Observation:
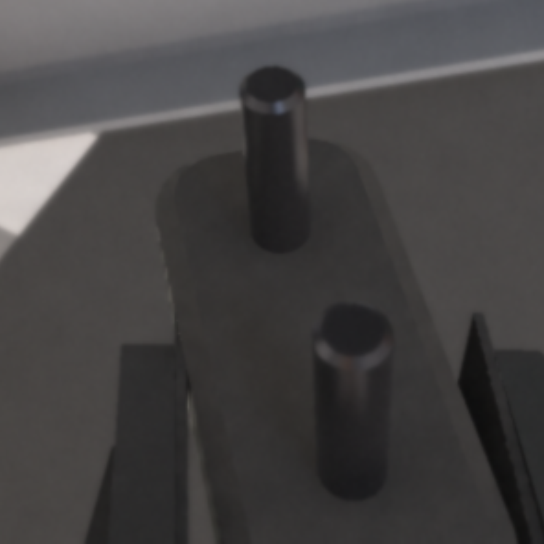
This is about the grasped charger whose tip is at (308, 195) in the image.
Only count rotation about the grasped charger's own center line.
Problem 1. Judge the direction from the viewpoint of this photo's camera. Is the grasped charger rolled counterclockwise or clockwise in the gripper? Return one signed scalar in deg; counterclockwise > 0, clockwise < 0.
10
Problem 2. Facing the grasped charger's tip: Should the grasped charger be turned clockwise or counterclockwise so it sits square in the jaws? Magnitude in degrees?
Clockwise, 10°
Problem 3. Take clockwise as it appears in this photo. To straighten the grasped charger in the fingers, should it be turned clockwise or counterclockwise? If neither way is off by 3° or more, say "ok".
Clockwise
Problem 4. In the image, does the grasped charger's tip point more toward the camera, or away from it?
Toward
